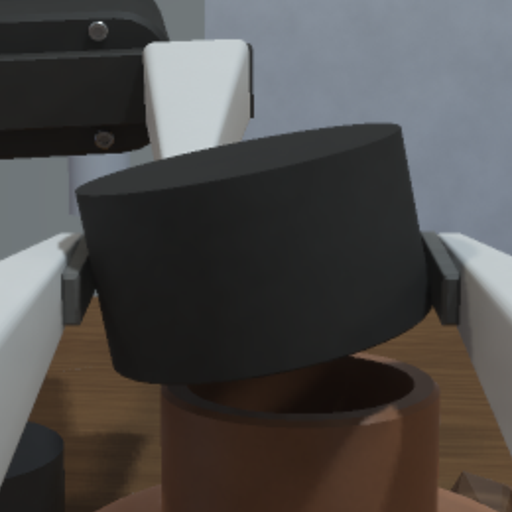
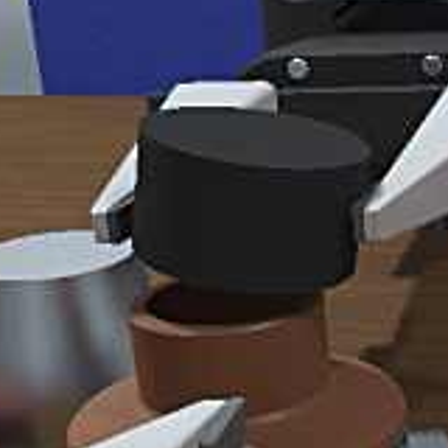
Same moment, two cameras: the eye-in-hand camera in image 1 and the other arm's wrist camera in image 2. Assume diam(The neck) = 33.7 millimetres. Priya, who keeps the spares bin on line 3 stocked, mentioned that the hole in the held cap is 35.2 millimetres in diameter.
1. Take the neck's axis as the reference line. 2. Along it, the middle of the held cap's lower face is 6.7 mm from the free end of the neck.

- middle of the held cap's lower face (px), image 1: [272, 331]
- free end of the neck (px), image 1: [299, 380]
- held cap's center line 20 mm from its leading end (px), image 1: [239, 166]
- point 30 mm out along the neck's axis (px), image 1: [301, 133]
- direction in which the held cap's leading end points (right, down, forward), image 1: [0.19, 0.97, 0.13]
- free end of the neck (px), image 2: [225, 297]
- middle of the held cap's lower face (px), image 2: [245, 254]
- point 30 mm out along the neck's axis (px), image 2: [206, 124]
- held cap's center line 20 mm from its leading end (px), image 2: [255, 141]
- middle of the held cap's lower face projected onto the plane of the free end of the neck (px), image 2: [249, 291]
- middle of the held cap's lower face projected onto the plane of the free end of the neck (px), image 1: [272, 387]
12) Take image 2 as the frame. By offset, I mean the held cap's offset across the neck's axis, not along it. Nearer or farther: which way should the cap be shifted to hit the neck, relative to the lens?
Nearer
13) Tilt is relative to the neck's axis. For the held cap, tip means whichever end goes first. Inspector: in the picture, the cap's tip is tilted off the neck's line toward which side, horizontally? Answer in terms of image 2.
Left
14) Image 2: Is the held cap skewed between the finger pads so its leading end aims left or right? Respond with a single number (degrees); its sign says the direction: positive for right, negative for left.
-11
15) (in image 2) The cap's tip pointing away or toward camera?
away
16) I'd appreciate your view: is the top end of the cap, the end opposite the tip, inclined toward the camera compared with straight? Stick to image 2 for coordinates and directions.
Yes
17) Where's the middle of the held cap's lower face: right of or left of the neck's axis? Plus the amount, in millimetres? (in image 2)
right, 4.1 mm
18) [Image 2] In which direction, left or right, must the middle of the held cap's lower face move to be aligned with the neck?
left
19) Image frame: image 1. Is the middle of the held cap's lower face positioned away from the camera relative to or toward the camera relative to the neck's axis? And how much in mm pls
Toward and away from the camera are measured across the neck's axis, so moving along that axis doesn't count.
toward, 3.0 mm
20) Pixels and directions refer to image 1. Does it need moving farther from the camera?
Yes.
